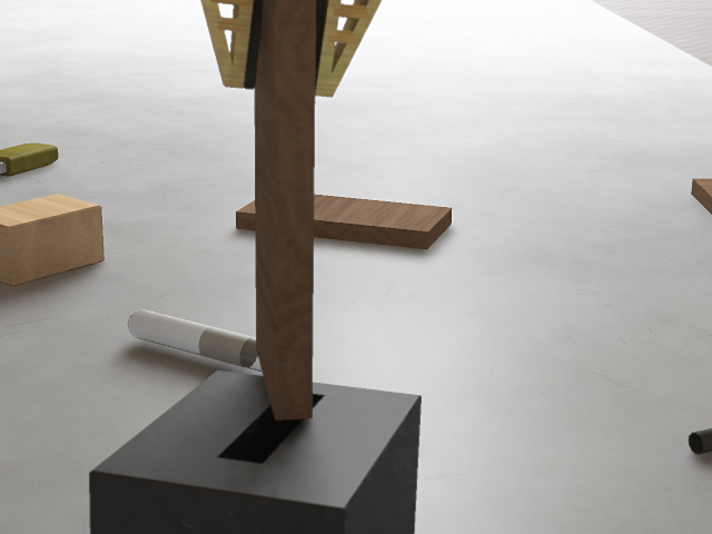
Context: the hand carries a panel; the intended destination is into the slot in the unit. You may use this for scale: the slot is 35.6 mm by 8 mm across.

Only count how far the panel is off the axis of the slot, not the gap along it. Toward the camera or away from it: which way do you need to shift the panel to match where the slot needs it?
Toward

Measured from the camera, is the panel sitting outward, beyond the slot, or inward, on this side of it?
Outward

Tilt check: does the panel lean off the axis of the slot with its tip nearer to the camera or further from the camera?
further

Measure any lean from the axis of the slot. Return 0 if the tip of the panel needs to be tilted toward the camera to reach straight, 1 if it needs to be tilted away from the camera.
0

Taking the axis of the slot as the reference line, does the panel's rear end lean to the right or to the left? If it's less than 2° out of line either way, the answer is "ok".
ok

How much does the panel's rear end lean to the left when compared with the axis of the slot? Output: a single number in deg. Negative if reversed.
+1

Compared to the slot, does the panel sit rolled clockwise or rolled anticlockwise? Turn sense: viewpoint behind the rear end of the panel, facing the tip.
anticlockwise

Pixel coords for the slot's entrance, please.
[274, 424]

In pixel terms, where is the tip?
[282, 382]

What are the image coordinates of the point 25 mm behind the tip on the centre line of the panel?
[282, 256]

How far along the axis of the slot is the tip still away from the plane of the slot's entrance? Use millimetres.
1.5 mm

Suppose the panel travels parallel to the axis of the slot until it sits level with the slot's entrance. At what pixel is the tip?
[282, 389]

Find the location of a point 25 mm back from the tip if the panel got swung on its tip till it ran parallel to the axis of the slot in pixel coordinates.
[285, 254]

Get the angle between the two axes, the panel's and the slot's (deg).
5°
